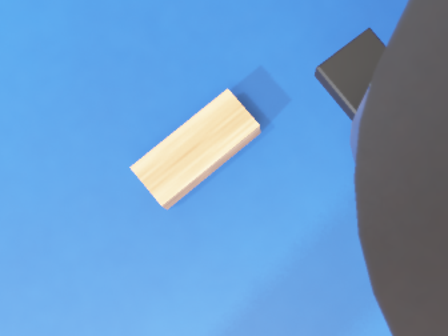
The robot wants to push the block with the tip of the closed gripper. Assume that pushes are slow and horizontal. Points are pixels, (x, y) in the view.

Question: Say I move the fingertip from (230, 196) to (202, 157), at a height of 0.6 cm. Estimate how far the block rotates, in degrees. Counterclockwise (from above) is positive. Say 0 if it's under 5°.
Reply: 0
